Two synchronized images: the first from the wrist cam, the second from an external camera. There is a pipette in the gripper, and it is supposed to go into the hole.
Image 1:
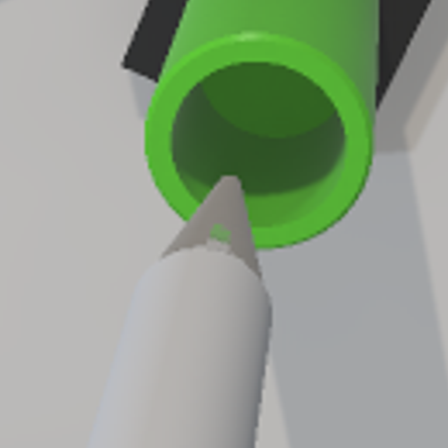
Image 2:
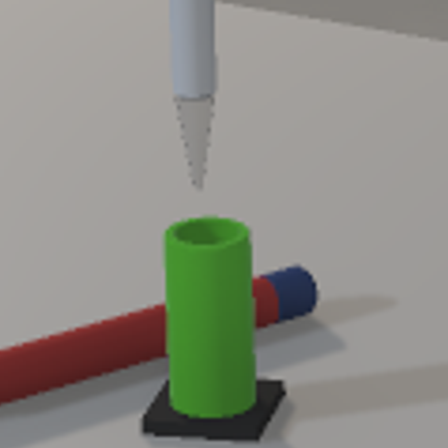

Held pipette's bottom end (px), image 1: (229, 185)
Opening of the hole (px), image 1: (258, 146)
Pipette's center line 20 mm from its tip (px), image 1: (201, 314)
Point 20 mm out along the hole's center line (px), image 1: (235, 259)
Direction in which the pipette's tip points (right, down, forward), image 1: [0.00, -0.44, 0.90]
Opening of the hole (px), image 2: (207, 232)
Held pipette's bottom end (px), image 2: (198, 189)
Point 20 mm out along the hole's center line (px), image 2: (203, 132)
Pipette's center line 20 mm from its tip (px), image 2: (194, 89)
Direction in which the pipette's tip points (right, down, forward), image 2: [-0.03, 0.92, 0.40]
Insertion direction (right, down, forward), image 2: [-0.02, 0.92, 0.40]
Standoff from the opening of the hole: 8.6 mm
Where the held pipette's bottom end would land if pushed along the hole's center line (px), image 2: (199, 232)
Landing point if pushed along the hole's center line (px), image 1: (239, 140)

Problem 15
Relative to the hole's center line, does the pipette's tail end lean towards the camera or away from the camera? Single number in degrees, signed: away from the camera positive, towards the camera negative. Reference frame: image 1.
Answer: 0.0
